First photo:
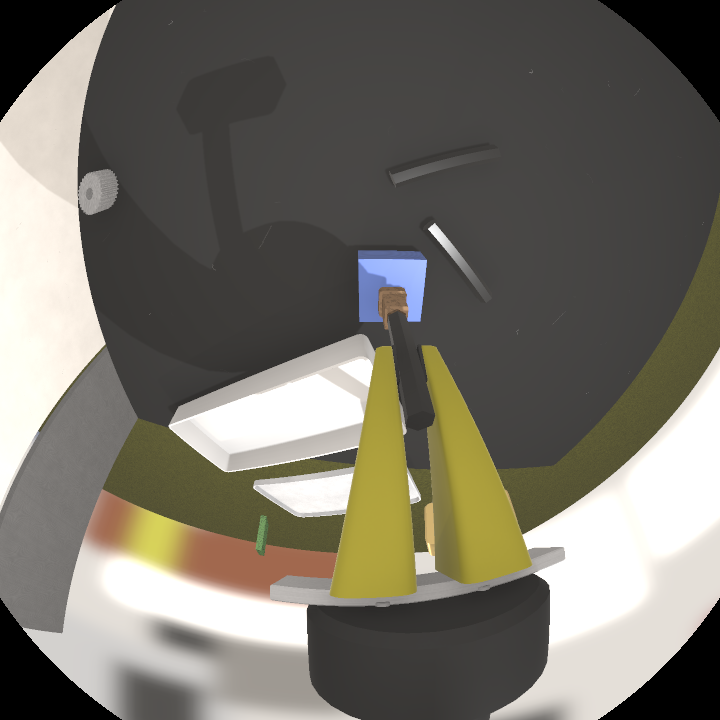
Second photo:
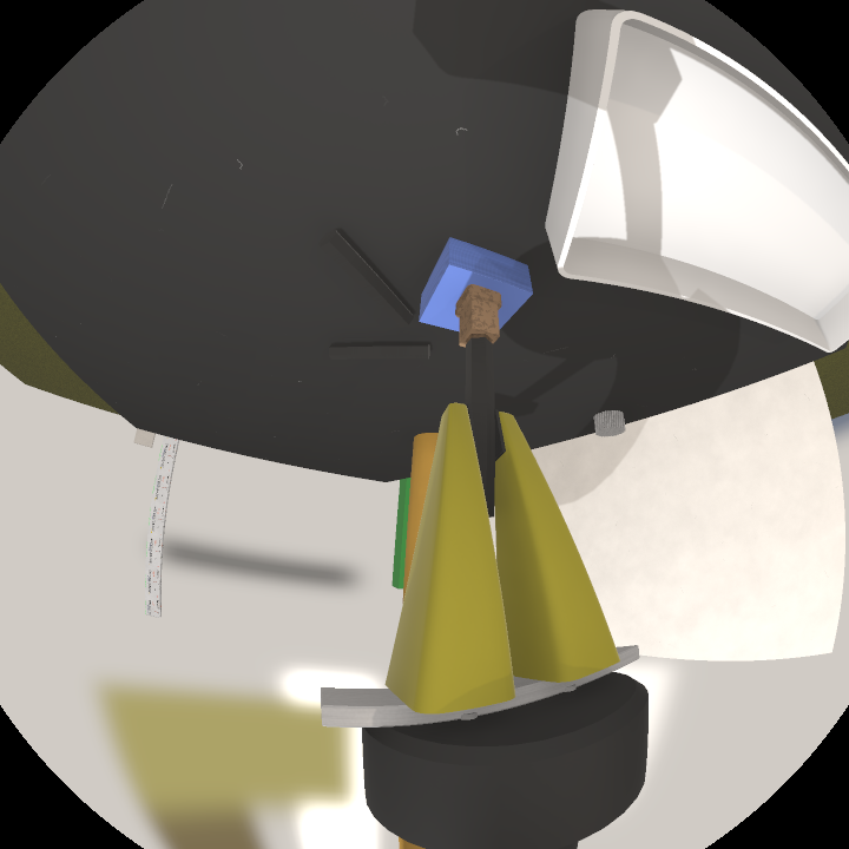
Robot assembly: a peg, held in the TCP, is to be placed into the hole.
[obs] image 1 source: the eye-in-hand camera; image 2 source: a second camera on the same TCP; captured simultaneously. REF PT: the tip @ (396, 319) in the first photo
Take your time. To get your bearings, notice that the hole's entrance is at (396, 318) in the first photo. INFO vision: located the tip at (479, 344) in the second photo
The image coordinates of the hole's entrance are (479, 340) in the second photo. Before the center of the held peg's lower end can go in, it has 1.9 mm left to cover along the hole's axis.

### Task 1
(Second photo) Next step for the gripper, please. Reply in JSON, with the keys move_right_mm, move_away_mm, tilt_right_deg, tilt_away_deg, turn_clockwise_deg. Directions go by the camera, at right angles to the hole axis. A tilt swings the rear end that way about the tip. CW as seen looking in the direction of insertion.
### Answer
{"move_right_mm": 0.0, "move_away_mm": 0.1, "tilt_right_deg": 0, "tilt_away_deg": 0, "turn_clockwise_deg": 0}
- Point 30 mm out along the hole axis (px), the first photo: (403, 347)
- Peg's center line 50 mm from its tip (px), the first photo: (410, 377)
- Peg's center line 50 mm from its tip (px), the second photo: (479, 453)
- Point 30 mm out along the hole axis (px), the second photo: (479, 401)
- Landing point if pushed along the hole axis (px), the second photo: (479, 340)
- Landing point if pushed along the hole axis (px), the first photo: (396, 318)

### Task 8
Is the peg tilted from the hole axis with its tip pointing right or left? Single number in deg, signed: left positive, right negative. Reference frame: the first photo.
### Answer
0
